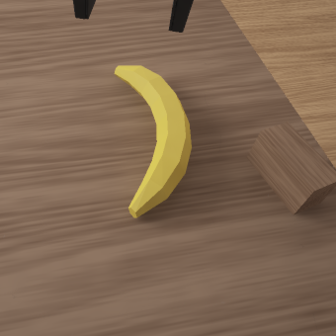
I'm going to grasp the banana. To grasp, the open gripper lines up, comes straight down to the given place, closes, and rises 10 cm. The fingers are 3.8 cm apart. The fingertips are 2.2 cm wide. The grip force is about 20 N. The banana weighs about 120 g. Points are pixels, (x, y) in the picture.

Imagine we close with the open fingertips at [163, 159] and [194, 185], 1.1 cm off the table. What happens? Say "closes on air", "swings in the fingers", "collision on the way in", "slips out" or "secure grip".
collision on the way in
